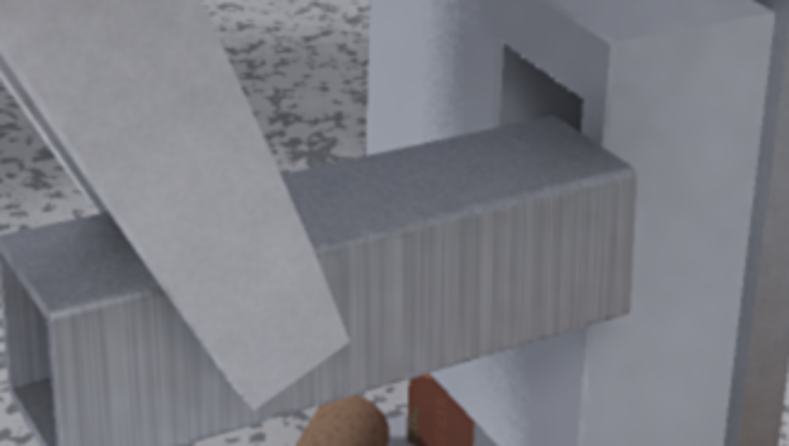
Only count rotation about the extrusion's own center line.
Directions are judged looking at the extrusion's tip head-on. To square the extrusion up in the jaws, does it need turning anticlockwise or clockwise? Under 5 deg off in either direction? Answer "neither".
neither
